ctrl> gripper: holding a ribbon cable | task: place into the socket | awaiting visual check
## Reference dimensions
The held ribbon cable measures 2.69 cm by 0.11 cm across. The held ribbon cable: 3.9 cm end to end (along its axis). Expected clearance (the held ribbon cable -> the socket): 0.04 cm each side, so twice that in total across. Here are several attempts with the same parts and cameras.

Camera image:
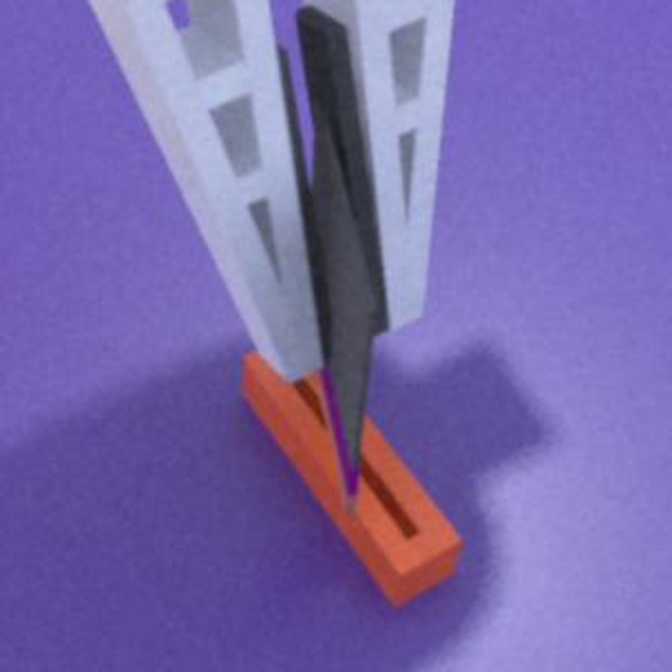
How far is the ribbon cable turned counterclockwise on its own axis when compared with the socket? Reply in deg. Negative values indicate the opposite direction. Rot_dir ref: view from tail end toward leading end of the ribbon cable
-22
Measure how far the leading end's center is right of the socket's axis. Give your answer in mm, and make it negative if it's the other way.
-3
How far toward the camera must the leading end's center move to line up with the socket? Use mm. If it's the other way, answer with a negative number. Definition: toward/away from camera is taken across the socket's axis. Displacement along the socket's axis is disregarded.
+3
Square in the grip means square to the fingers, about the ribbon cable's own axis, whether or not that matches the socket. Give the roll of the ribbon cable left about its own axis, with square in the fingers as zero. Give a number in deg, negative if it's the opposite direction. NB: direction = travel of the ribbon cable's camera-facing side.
+22
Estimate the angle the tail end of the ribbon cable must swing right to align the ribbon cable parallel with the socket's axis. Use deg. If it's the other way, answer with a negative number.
0
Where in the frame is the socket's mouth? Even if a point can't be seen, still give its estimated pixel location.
(347, 444)

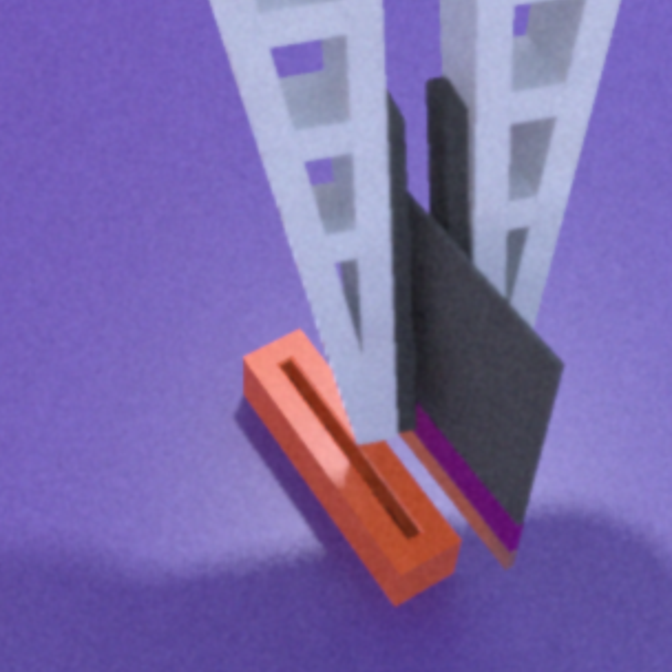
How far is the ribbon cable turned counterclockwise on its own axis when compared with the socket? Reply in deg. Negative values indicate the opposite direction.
0
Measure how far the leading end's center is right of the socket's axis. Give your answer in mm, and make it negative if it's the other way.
+11
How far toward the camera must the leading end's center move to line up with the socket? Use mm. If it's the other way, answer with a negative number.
-3
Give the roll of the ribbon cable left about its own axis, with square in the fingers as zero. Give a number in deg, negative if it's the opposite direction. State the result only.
-19
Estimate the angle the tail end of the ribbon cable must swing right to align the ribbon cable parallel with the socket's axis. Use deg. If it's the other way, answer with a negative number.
+1
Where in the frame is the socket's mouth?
(347, 444)

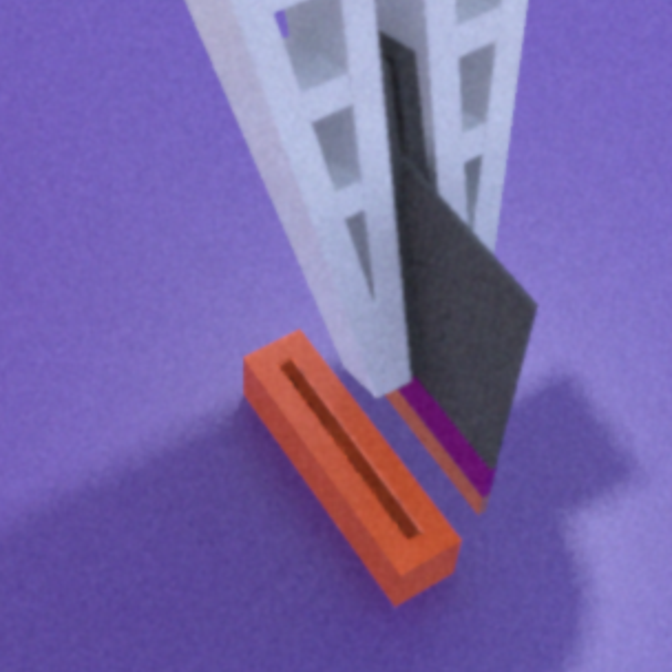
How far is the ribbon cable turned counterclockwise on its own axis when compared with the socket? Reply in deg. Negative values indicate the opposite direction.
0
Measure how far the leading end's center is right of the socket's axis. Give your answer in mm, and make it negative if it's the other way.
+7
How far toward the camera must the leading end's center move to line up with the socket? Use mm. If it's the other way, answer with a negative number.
+2
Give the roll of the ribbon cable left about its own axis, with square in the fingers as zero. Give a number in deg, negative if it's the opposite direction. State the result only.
0
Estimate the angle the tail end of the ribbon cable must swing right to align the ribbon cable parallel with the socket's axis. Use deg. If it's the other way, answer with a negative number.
0
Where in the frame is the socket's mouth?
(347, 444)

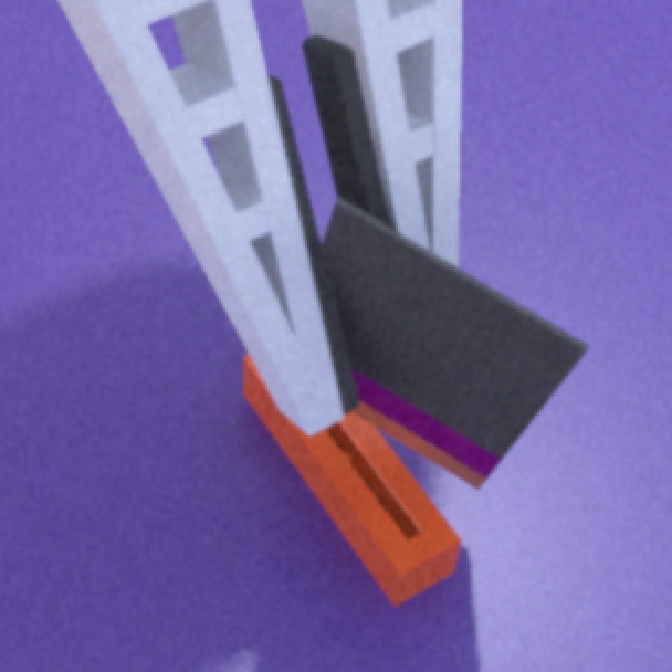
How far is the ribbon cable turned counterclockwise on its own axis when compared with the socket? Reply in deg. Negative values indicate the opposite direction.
+28
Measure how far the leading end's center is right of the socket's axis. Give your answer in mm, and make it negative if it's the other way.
+4
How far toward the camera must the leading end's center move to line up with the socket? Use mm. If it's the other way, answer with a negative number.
+2
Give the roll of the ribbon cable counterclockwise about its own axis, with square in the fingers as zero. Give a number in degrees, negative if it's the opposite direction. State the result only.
+28
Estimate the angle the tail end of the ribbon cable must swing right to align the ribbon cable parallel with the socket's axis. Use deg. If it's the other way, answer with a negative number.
-8
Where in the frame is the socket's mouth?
(347, 444)

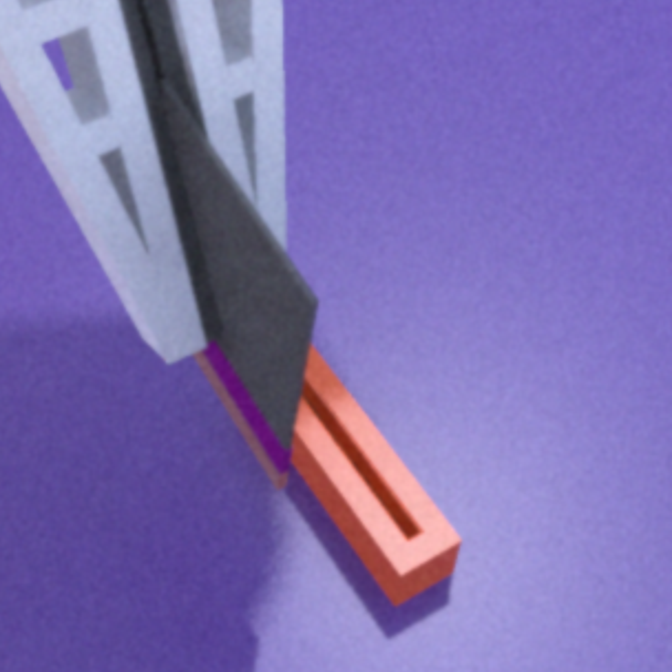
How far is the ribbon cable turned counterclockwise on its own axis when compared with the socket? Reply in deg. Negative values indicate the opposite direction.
-1
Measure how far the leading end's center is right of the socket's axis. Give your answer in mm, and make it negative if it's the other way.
-15
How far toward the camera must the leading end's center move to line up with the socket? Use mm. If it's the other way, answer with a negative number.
-1
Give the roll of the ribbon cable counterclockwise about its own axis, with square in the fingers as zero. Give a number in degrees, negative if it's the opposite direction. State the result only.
0
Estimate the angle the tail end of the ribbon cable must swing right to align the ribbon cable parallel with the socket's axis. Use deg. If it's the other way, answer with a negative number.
-3
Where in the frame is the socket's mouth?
(347, 444)

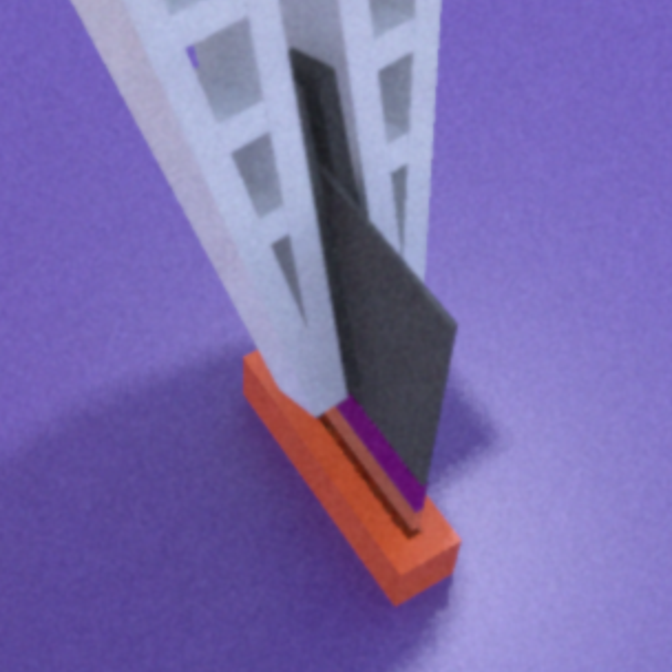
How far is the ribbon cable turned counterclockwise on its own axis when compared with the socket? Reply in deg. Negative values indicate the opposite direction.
0
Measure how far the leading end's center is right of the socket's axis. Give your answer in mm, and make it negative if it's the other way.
0
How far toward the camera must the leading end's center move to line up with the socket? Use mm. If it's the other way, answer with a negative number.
0
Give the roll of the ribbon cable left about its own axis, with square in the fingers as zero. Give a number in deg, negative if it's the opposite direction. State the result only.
+6
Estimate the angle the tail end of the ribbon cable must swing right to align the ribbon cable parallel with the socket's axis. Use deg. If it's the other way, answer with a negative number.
0
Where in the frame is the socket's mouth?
(347, 444)

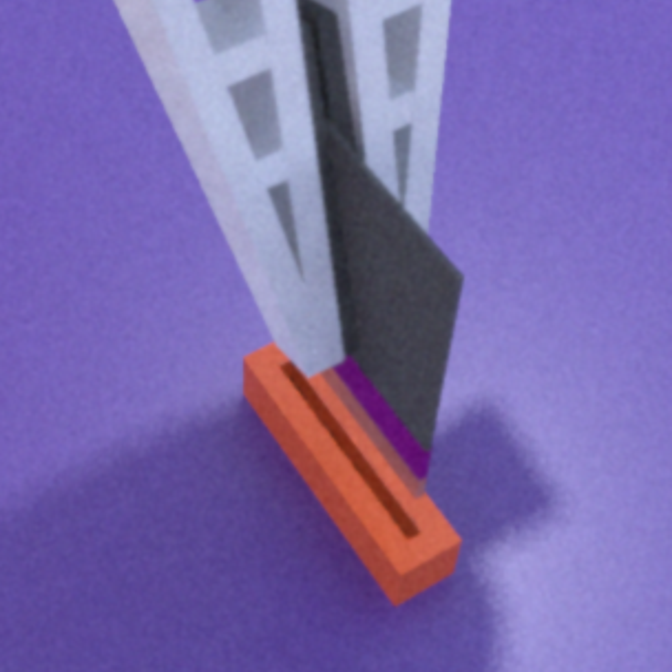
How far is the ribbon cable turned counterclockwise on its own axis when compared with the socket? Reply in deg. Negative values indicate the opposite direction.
0
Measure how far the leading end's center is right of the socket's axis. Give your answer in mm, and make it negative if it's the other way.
0
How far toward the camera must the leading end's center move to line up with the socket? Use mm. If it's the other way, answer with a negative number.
0
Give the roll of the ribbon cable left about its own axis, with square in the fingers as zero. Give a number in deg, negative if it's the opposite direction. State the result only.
0
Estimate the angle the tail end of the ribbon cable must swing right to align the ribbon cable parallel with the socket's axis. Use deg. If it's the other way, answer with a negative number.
0
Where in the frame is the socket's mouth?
(347, 444)
